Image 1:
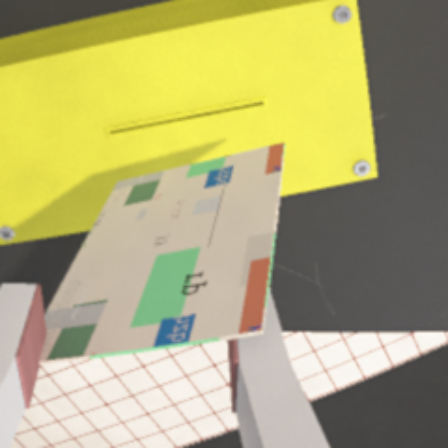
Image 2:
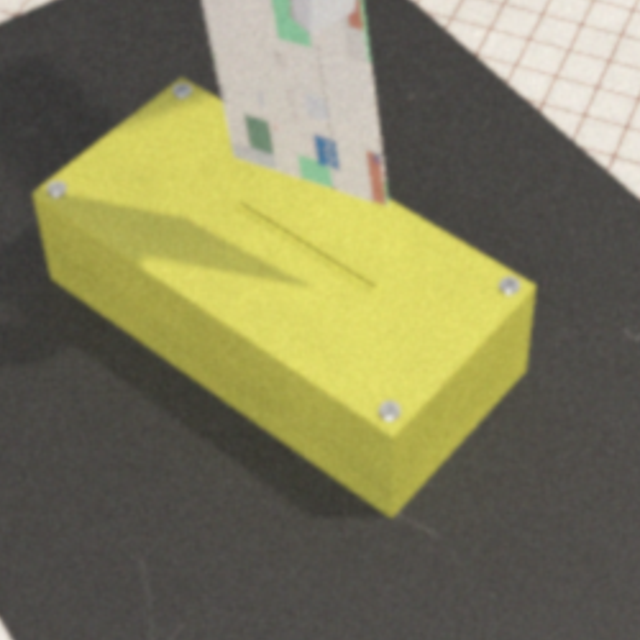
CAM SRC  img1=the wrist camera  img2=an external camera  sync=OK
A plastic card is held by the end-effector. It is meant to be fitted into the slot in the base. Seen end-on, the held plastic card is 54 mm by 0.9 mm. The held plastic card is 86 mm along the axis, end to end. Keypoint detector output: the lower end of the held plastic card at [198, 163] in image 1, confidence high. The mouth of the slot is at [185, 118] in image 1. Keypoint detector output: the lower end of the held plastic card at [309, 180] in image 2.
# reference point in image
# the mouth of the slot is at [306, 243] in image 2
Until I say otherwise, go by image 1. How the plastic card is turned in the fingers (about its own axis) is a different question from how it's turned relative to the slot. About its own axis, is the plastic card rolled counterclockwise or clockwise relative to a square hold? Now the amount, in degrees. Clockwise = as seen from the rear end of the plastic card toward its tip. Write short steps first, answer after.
Across its tip, its midline runs from [122, 181] to [280, 144]
Square in the fingers, that would run from [116, 157] to [283, 169]
So it's rolled about 19° counterclockwise
So: Counterclockwise, 19 degrees
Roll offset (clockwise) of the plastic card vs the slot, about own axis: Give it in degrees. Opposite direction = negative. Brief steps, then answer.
Across its tip, its midline runs from [122, 181] to [280, 144]
Matched to the slot, that would run from [119, 172] to [282, 153]
So it's rolled about 7° counterclockwise
So: -7
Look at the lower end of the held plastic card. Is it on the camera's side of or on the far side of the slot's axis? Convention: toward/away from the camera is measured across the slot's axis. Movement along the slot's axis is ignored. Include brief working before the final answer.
Image 1: tip at [198, 163], slot at [185, 118]
Image 2: tip at [309, 180], slot at [306, 243]
Let g be the gap along the axis, d the offset away from image 1's camera, and s the offset to the right in image 1
s ≈ 4.1 mm
In image 1 it looks 13.6 mm out along the axis: 0.39 g + 0.92 d - 0.02 s = 13.6
In image 2 it looks 18.4 mm out along the axis: 0.66 g - 0.45 d - 0.61 s = 18.4
Solving: g = 32.4 mm, d = 1.1 mm
So: Far side
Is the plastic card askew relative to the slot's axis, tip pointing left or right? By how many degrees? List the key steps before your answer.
Tip at [198, 163]
50 mm back along its center line: [166, 254]
If it were straight, that would be at [201, 256]
The difference has a component of 34.5 px left
At about 4.16 px/mm, that's 34.5 / 4.16 = 8.3 mm
Its rear end leans asin(8.3 / 50) = 10° that way, so its tip points right
So: Right, 10 degrees
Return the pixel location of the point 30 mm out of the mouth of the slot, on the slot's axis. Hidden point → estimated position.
[185, 156]
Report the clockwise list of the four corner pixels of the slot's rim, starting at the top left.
[111, 130], [260, 101], [261, 105], [112, 134]
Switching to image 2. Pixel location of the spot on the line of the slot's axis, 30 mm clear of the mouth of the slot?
[303, 177]
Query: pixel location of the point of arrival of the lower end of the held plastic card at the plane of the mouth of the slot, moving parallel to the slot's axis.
[311, 253]
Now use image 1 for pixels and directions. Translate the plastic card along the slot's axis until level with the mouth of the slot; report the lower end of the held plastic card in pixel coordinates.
[197, 120]
